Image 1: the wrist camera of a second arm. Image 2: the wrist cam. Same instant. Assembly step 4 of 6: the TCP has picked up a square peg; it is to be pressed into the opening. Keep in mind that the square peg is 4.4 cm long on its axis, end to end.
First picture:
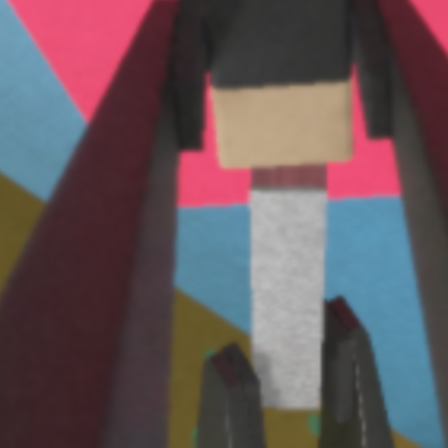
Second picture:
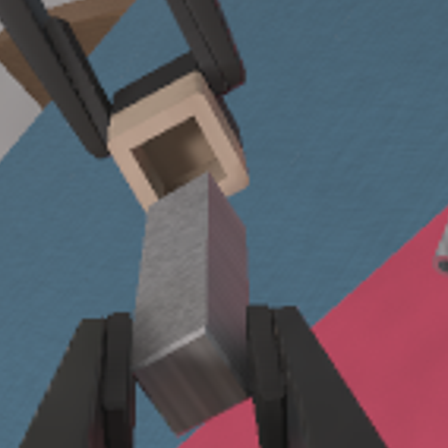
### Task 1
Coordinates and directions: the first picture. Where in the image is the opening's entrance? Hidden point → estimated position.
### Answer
(283, 116)

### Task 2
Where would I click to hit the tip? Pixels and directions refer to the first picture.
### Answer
(288, 160)

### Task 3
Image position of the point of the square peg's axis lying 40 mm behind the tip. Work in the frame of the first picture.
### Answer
(287, 364)

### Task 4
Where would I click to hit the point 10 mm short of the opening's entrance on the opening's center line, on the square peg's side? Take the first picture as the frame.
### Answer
(287, 178)

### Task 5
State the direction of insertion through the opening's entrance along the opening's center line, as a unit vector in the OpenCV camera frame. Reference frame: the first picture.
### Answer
[-0.06, -0.75, -0.65]

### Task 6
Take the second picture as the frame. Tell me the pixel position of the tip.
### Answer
(197, 216)

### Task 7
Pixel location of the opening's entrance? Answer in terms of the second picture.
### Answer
(179, 163)

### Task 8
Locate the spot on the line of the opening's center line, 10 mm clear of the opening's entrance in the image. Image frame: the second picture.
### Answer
(180, 188)

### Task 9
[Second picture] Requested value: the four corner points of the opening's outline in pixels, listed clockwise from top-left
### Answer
(129, 149), (193, 115), (228, 177), (164, 210)

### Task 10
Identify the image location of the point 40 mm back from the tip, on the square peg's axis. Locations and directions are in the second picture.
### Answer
(191, 365)

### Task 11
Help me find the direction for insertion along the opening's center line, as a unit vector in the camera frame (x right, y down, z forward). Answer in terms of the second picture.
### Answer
[-0.01, -0.43, 0.90]

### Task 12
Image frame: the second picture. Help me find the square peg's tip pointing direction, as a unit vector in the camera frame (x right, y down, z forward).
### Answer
[0.03, -0.45, 0.89]

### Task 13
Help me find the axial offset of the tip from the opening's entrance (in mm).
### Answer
11.2 mm

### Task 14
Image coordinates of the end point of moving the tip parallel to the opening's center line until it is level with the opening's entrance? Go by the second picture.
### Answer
(194, 186)

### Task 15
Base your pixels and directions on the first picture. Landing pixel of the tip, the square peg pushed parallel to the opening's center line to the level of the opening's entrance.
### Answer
(284, 91)

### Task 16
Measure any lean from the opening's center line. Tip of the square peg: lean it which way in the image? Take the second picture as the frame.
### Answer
Left

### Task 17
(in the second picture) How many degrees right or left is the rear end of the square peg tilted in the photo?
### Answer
3° left.

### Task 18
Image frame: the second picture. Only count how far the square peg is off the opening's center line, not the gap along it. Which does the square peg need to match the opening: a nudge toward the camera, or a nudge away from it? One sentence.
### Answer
It needs a nudge toward the camera.

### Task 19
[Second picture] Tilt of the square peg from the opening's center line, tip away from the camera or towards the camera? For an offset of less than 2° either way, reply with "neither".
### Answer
neither

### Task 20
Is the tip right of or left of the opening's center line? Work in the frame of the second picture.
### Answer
right

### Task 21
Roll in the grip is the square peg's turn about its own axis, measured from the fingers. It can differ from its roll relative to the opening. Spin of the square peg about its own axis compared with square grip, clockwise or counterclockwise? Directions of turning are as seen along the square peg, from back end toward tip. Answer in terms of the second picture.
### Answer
counterclockwise
